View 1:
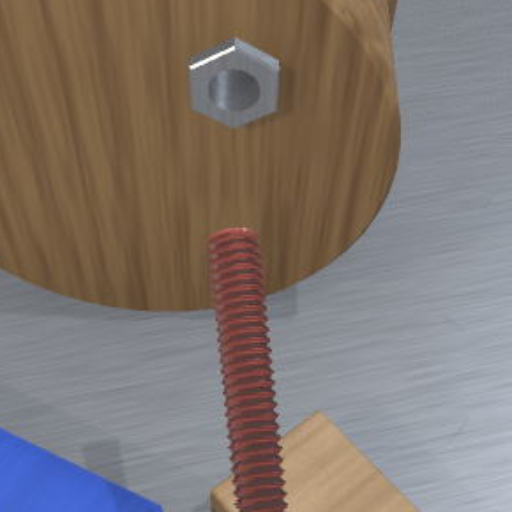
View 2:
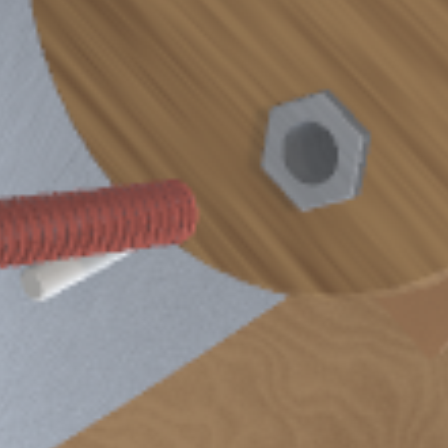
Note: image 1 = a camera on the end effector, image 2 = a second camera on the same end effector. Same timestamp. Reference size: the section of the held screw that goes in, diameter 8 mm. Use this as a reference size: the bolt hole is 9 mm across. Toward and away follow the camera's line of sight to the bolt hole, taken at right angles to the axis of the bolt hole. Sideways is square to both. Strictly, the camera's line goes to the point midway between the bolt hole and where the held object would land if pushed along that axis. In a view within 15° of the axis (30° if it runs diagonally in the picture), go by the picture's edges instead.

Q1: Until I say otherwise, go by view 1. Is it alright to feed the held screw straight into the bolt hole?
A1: No. Tilt the held screw's tail end 6.6 deg left and 15.5 deg towards the camera, pivoting on its tip. Then push it straight in.
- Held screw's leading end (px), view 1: [233, 237]
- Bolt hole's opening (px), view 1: [234, 91]
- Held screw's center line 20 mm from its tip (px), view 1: [246, 362]
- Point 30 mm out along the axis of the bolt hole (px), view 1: [231, 225]
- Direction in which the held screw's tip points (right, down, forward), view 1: [-0.11, -0.97, 0.22]
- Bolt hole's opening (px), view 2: [309, 153]
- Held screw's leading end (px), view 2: [178, 211]
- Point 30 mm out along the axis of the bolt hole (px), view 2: [190, 203]
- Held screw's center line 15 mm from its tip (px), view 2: [77, 223]
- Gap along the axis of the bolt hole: 32.7 mm
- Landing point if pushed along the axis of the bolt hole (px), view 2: [309, 155]
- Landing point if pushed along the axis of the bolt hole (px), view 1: [235, 90]
